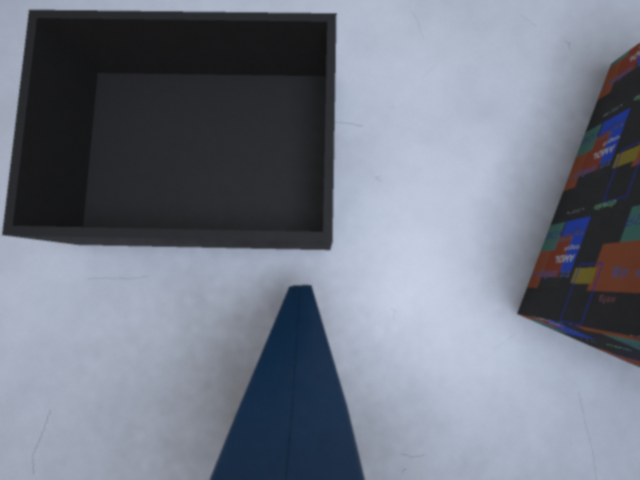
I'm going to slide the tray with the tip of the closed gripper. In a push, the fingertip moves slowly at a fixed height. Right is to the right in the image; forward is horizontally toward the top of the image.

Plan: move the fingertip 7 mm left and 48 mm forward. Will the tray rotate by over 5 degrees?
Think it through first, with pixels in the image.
The push goes from (301, 290) to (286, 182).
In the image, it goes mostly up.
The center of mass is at (198, 146). Projected to the push's height, it's at (185, 132).
The push's line passes right of the center of mass.
Pushing up, right of the center of mass, turns it counterclockwise.
Answer: Yes.
